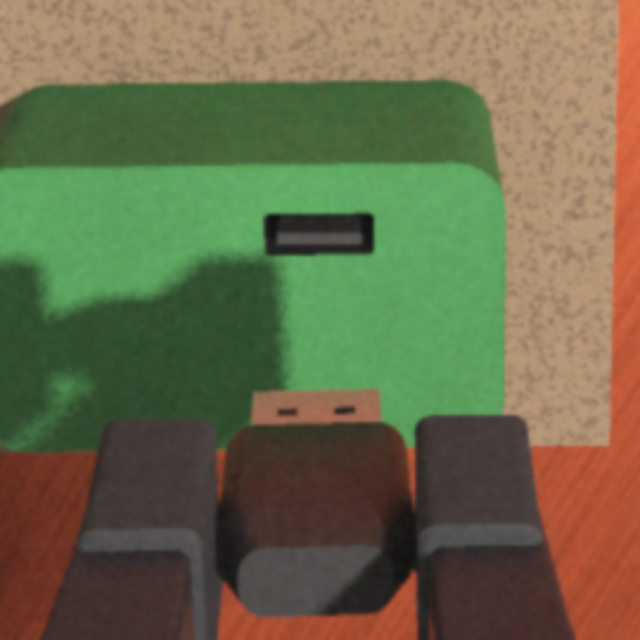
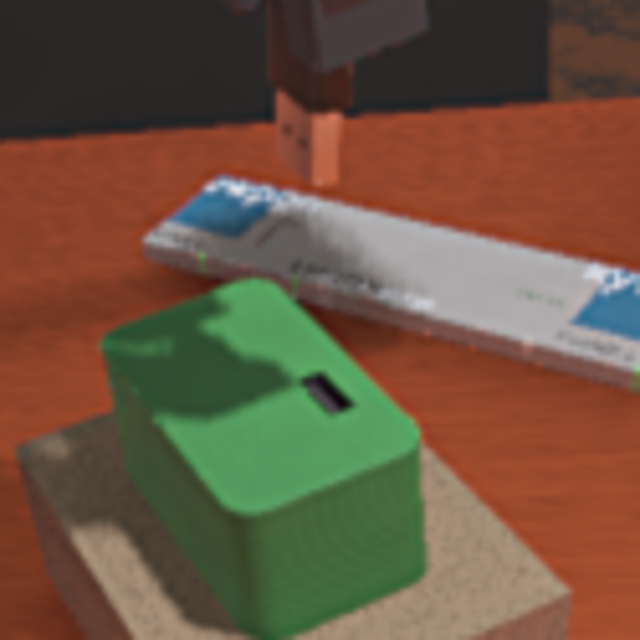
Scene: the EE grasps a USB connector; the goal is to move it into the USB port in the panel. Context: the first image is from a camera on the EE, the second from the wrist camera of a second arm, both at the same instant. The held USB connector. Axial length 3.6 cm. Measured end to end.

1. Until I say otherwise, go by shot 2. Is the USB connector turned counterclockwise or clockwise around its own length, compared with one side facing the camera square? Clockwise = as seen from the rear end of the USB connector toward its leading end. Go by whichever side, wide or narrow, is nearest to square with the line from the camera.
Counterclockwise
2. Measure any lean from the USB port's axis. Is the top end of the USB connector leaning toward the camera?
No
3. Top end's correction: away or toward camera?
toward
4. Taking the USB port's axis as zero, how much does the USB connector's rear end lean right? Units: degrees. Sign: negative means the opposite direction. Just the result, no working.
7.3
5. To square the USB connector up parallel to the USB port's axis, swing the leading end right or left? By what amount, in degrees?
Right, 7.3 degrees
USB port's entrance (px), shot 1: (319, 234)
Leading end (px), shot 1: (316, 412)
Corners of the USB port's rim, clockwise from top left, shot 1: (263, 213), (374, 212), (374, 254), (264, 256)
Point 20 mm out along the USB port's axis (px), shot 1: (314, 309)
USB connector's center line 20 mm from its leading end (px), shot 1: (316, 498)
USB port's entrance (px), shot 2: (326, 393)
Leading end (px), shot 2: (306, 168)
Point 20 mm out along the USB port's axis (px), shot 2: (315, 293)
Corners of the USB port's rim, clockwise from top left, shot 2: (295, 380), (322, 369), (357, 406), (330, 417)
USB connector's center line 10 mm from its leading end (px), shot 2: (308, 106)
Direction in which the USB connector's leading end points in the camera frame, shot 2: [-0.04, 0.79, 0.61]
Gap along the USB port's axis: 42.9 mm
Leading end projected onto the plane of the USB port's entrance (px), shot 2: (330, 394)
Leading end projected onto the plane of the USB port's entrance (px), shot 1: (326, 232)
